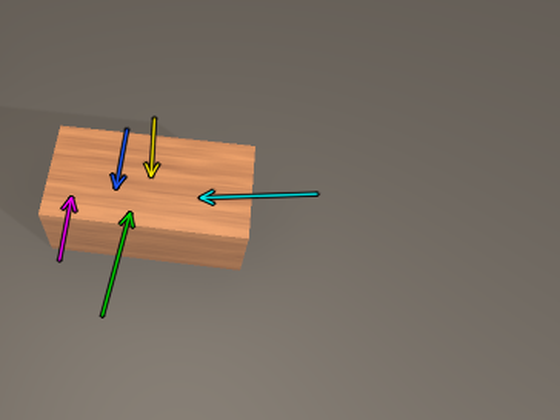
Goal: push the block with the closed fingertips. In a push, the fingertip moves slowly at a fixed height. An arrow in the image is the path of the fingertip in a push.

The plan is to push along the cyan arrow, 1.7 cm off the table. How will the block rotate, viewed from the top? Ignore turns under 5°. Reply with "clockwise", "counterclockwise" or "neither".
neither
